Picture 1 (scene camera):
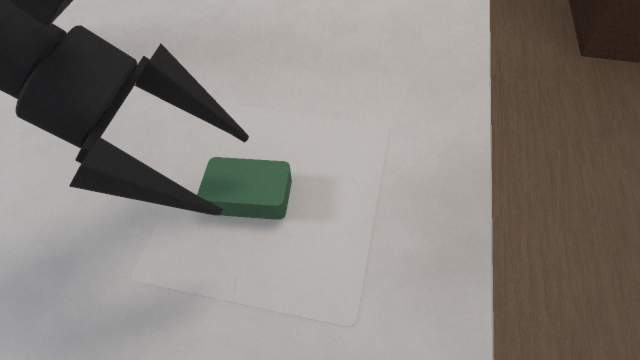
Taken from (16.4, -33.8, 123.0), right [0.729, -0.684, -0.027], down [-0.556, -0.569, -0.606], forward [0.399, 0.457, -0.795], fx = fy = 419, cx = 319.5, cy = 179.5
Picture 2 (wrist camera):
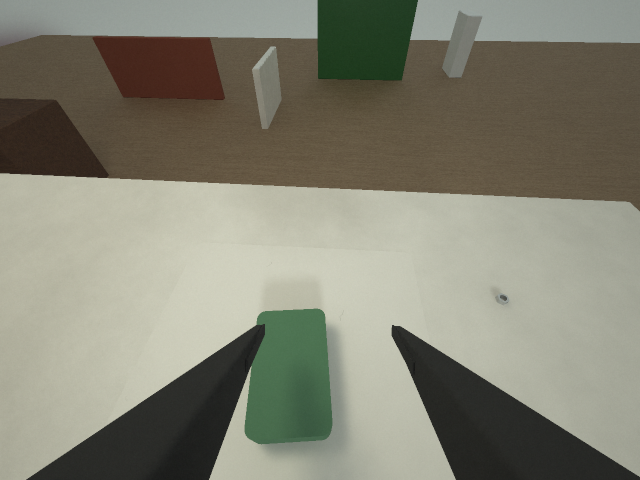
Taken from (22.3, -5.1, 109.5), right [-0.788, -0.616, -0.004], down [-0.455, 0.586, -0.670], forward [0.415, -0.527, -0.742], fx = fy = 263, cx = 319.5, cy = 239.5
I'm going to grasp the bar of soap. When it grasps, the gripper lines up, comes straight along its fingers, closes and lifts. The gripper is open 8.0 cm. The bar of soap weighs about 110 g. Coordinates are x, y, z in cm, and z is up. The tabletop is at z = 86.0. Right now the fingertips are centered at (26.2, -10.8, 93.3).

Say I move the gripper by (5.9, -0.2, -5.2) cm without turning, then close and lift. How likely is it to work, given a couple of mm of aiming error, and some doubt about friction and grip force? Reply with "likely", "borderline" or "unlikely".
unlikely

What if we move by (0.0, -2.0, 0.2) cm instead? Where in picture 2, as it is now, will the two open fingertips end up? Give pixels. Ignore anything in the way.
(286, 305) and (406, 305)

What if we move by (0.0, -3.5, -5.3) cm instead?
(304, 323) and (398, 324)

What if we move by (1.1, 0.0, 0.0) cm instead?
(253, 319) and (376, 320)
